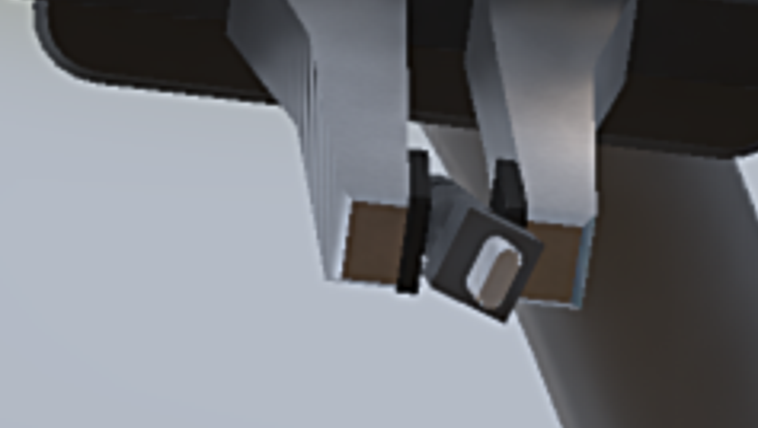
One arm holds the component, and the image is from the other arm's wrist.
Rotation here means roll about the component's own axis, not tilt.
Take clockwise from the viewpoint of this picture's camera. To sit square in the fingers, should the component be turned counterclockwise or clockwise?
Counterclockwise
